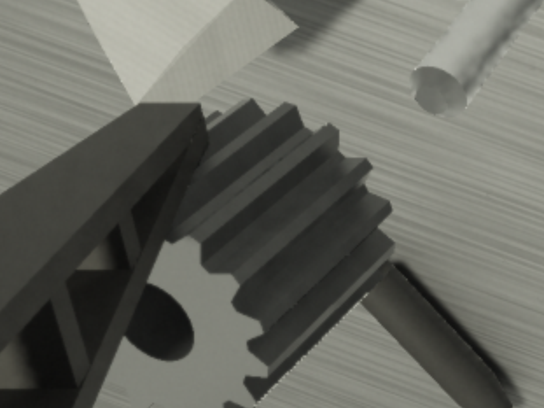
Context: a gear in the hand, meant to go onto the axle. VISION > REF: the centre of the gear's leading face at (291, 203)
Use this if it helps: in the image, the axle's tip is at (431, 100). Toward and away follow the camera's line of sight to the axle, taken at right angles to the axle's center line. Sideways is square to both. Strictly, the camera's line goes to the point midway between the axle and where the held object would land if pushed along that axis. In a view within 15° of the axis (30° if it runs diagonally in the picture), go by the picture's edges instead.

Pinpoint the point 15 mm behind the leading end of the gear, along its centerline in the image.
(199, 282)

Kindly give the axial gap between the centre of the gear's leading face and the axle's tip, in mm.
23.0

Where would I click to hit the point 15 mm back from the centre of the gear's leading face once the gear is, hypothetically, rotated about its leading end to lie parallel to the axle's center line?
(208, 306)

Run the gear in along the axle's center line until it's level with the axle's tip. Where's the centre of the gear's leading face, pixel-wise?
(399, 70)

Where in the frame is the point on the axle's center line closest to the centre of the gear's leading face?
(328, 235)

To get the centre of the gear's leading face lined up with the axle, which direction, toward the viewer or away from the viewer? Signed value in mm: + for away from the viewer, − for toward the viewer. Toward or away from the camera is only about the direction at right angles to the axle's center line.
0.8

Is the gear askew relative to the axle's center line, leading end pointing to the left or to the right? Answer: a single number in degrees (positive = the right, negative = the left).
7.6

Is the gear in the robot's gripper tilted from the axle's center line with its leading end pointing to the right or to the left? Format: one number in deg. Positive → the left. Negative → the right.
-7.6

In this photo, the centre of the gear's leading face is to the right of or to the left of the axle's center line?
left

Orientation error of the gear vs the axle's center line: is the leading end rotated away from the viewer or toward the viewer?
away

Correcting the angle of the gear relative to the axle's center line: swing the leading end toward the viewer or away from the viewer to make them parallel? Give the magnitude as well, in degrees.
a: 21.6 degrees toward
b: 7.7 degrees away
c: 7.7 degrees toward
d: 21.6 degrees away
c
